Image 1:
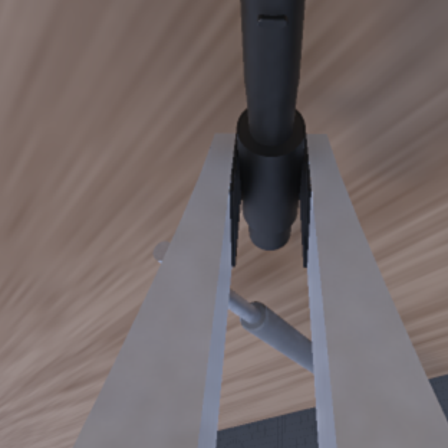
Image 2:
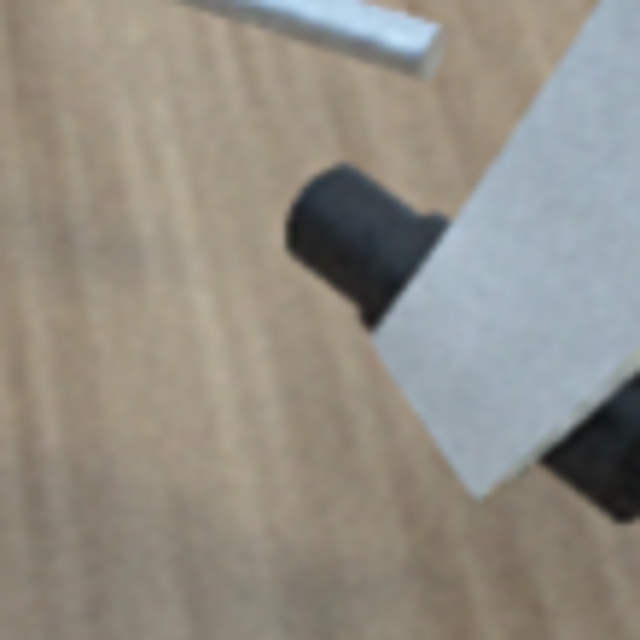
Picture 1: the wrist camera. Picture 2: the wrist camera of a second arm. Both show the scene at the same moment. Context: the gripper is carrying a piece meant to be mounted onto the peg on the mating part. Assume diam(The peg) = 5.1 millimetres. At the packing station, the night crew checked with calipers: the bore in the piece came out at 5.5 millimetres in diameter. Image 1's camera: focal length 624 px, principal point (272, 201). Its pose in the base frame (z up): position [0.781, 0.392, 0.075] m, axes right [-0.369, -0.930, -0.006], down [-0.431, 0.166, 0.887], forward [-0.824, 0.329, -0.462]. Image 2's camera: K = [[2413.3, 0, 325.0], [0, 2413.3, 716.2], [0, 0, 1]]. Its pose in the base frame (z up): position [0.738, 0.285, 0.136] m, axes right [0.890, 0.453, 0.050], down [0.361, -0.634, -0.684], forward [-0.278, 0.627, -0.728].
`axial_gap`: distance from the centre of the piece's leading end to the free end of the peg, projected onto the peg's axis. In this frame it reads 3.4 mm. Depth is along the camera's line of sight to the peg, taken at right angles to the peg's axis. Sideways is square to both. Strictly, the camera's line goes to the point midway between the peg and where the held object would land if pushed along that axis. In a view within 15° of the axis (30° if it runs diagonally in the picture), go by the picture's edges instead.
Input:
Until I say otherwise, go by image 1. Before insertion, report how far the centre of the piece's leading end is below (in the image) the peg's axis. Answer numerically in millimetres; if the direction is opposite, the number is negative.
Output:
-18.9
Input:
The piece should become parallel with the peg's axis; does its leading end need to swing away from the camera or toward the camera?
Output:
Toward
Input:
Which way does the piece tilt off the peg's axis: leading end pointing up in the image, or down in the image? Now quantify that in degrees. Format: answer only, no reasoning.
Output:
Down, 16°
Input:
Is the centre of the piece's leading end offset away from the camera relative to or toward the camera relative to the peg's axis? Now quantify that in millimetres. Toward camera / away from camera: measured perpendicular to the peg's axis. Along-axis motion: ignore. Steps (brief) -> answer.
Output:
Image 1: leading end at (269, 232), peg at (162, 250)
Image 2: leading end at (323, 212), peg at (433, 54)
Let g be the gap along the axis, d the offset away from image 1's camera, and s the offset downward in image 1
s ≈ -18.9 mm
In image 1 it looks -16.3 mm out along the axis: 0.63 g + 0.77 d + 0.08 s = -16.3
In image 2 it looks -4.9 mm out along the axis: 0.95 g + 0.32 d + 0.06 s = -4.9
Solving: g = 3.5 mm, d = -22.0 mm
Answer: Toward, 22.0 mm
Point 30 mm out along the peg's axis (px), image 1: (84, 195)
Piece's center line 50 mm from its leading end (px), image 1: (271, 83)
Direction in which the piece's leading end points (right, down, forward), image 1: [-0.01, 0.48, 0.88]
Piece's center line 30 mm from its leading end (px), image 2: (576, 400)
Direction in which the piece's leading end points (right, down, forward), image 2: [-0.65, -0.59, 0.48]
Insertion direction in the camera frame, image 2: [-0.89, -0.36, 0.28]
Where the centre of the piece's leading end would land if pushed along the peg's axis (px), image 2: (288, 200)
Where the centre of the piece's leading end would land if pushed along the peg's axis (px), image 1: (275, 237)
